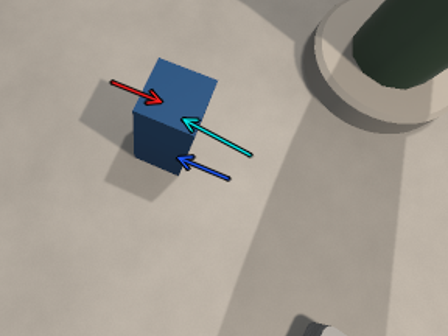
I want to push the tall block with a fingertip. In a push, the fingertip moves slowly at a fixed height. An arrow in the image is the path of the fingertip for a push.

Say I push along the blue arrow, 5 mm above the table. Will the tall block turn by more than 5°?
Yes
